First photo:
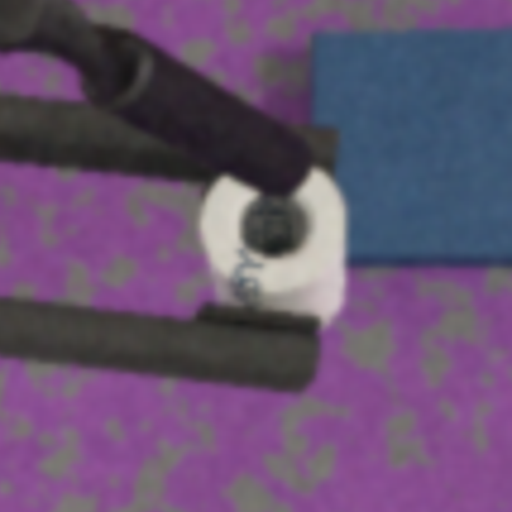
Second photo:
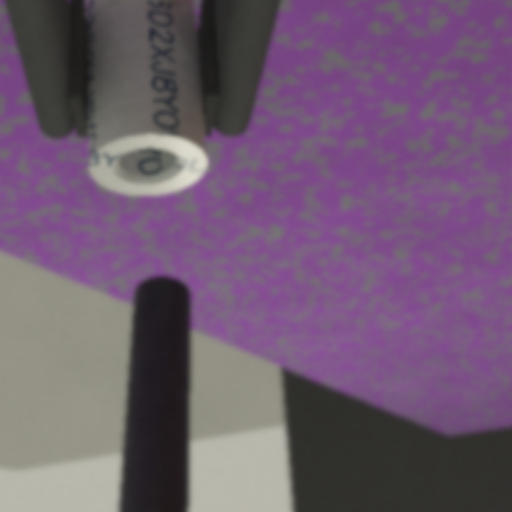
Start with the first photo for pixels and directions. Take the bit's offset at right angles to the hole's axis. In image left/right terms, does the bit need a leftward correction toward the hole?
Yes
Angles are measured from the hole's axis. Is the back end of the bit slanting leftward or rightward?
It slants leftward.
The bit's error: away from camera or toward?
Away from the camera.
